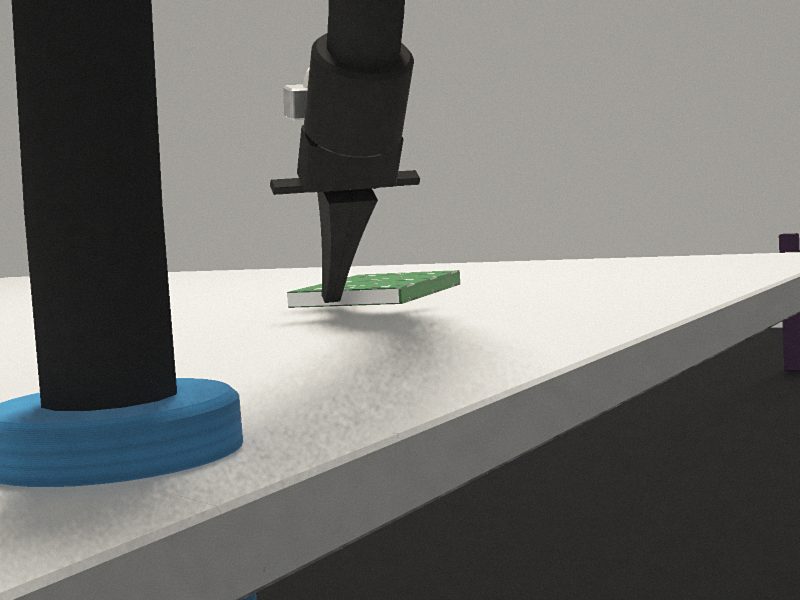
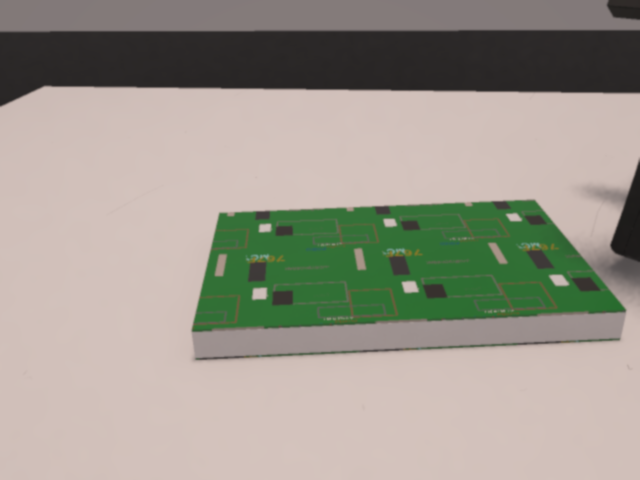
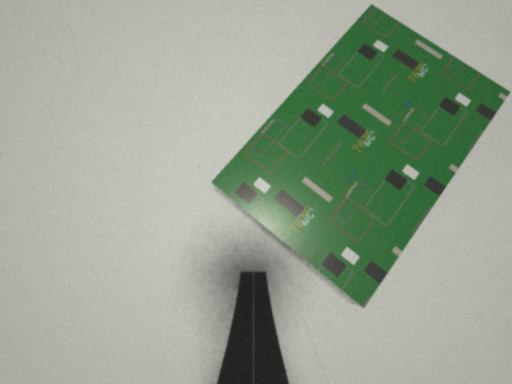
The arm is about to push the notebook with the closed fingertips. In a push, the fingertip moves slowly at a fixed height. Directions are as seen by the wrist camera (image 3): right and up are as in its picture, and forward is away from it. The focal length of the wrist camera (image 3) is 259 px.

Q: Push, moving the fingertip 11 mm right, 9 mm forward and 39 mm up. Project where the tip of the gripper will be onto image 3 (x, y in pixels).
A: (274, 195)

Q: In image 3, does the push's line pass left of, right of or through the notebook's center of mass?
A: Left of it

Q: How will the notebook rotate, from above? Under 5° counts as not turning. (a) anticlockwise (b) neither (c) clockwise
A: c
